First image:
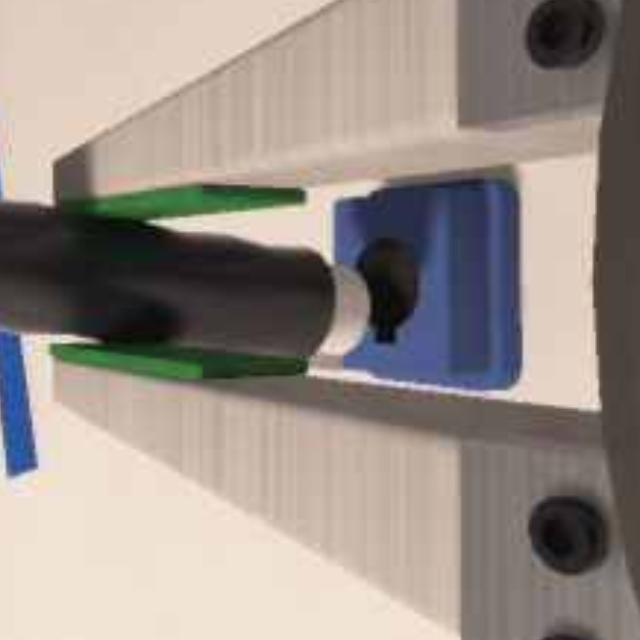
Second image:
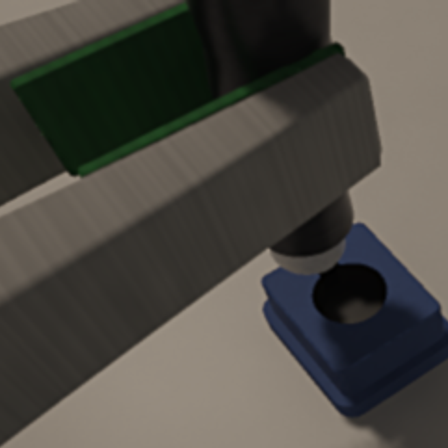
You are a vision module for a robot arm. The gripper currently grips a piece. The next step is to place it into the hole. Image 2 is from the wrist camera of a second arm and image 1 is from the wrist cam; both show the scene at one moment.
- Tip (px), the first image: (339, 310)
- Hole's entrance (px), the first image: (384, 283)
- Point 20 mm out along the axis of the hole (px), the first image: (281, 283)
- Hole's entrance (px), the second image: (349, 292)
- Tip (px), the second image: (307, 244)
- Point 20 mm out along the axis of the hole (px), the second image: (327, 217)
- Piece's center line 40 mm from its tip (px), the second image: (270, 52)
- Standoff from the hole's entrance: 12.4 mm
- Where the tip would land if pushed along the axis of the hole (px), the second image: (322, 289)
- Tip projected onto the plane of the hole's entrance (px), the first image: (402, 309)
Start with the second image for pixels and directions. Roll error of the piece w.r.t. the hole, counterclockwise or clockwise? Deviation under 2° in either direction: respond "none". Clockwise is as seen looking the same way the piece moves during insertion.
none
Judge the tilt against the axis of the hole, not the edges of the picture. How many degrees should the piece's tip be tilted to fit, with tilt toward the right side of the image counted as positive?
5°
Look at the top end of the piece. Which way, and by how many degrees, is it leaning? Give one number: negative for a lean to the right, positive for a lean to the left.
-5°
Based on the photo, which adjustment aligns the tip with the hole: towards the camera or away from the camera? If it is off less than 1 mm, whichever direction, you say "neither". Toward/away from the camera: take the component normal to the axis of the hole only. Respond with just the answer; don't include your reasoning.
Towards
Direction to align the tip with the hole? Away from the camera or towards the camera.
Towards
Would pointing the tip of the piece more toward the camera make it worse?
No
